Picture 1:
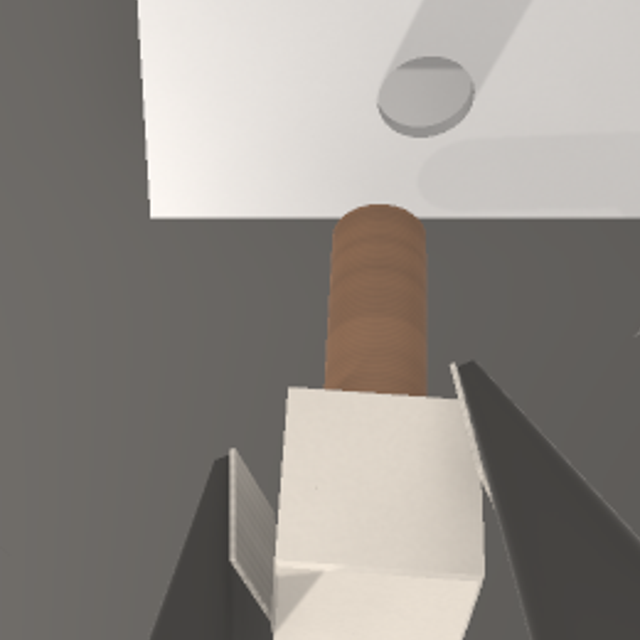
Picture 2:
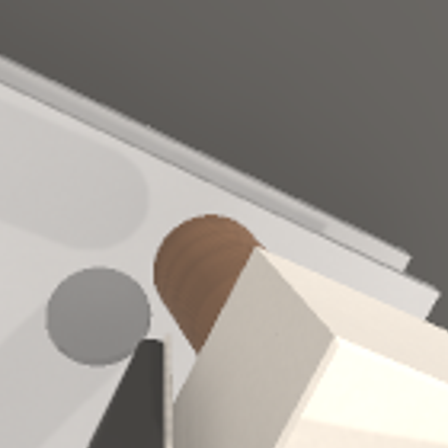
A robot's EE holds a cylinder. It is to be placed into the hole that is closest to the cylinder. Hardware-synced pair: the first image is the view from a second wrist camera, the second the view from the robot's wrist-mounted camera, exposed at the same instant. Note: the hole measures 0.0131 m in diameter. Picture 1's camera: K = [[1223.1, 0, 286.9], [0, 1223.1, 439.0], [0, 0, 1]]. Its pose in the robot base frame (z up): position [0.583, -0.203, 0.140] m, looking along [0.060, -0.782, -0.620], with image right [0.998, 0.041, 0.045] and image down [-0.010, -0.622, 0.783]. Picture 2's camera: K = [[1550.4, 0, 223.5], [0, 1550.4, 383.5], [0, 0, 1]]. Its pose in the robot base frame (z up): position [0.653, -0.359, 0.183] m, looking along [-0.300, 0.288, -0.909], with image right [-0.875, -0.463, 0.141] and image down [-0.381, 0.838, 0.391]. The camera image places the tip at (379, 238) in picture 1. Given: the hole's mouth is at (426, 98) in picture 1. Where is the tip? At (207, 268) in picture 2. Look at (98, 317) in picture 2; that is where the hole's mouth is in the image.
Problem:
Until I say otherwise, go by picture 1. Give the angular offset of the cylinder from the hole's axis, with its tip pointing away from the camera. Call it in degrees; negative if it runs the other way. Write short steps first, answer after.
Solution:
If it were straight, the cylinder would be seen about 43° from end-on
It's seen about 45° from end-on
Its rear end leans 45 - 43 = 2° away from the camera, so its tip points toward the camera
=> -2

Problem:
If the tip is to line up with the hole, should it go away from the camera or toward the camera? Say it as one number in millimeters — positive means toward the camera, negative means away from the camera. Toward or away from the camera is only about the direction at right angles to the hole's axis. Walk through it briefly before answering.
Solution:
Picture 1: tip at (379, 238), hole at (426, 98)
Picture 2: tip at (207, 268), hole at (98, 317)
Let g be the gap along the axis, d the offset away from picture 1's camera, and s the offset to the right in picture 1
s ≈ -9.3 mm
In picture 1 it looks 16.9 mm out along the axis: 0.6 g + 0.8 d + 0.04 s = 16.9
In picture 2 it looks -3.2 mm out along the axis: 0.36 g - 0.86 d - 0.36 s = -3.2
Solving: g = 12.0 mm, d = 12.6 mm
=> 12.6

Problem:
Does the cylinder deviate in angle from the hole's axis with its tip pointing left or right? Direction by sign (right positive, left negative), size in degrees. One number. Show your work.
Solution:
Tip at (379, 238)
50 mm back along its center line: (371, 550)
If it were straight, that would be at (419, 540)
The difference has a component of 49.8 px left
At about 8.81 px/mm, that's 49.8 / 8.81 = 5.7 mm
Its rear end leans asin(5.7 / 50) = 7° that way, so its tip points right
=> 7
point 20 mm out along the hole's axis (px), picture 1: (444, 195)
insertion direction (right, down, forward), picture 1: [-0.04, -0.78, 0.62]
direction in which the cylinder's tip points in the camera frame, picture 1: [0.06, -0.81, 0.58]
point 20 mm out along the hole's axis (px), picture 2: (110, 380)
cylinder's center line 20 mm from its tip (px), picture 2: (254, 330)
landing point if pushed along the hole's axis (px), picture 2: (194, 236)
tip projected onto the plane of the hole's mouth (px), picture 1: (371, 181)

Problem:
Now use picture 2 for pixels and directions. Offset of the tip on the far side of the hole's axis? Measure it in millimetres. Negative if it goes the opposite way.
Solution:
-6.6
